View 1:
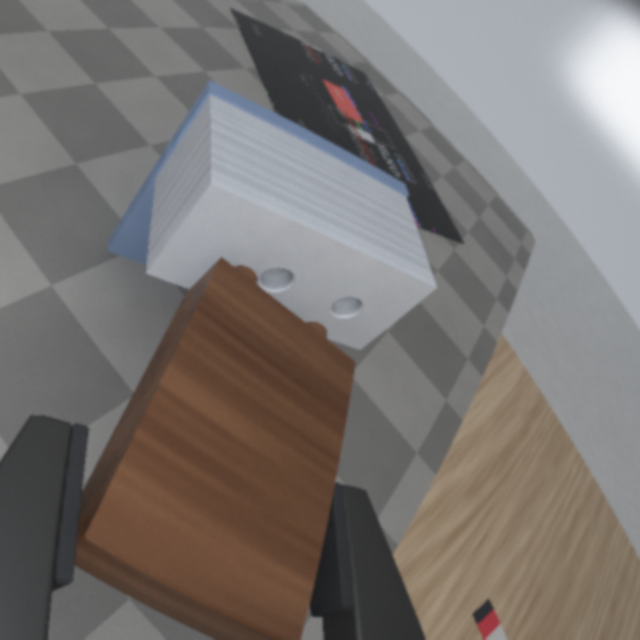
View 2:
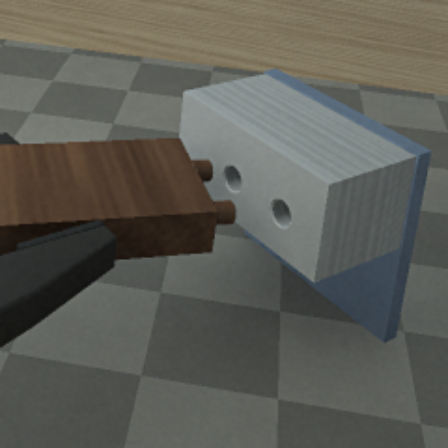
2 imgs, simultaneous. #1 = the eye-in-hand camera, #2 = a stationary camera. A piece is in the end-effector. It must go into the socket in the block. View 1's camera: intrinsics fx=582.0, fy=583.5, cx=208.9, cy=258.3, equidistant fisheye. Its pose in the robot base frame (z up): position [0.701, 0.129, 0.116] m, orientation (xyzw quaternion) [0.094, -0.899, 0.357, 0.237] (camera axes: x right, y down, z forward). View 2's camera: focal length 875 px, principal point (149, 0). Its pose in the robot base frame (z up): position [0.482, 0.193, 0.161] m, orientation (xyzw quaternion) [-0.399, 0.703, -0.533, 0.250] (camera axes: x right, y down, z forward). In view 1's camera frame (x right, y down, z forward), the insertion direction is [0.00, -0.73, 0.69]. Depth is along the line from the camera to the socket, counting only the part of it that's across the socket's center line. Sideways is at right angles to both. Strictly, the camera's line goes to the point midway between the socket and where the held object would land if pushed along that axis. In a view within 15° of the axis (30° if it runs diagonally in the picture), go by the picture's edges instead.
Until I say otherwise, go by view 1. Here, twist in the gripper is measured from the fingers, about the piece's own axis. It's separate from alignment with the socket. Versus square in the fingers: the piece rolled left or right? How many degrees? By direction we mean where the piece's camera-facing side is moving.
4° right
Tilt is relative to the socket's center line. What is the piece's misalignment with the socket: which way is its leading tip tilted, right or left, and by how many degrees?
Right, 15 degrees
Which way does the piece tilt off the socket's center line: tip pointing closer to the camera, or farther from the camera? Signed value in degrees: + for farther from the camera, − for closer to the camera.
14
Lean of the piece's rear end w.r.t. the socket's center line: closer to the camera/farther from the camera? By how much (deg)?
14° closer
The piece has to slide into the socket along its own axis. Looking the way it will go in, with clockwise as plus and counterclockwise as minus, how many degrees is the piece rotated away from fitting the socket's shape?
+4°
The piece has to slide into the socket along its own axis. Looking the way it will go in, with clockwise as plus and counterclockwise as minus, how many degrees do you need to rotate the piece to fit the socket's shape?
-4°
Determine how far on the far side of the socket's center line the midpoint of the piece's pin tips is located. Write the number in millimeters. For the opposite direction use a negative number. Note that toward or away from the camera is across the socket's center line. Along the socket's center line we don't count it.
-4
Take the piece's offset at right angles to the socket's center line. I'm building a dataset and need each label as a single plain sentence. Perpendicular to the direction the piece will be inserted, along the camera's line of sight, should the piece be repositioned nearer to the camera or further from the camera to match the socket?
It should be repositioned further from the camera.
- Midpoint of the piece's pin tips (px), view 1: (279, 303)
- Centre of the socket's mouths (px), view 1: (313, 294)
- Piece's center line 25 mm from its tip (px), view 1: (251, 390)
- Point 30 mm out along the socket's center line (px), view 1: (329, 414)
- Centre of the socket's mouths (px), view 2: (255, 195)
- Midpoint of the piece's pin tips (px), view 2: (221, 190)
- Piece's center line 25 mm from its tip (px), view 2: (131, 195)
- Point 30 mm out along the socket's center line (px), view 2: (163, 224)
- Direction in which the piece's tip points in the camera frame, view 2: [0.97, 0.00, 0.26]
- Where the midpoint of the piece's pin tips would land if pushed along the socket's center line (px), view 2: (235, 186)
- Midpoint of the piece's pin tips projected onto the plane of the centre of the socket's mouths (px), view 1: (277, 286)
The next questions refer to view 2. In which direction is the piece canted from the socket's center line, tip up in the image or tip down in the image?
Down
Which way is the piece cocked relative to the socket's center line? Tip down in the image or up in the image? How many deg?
12° down
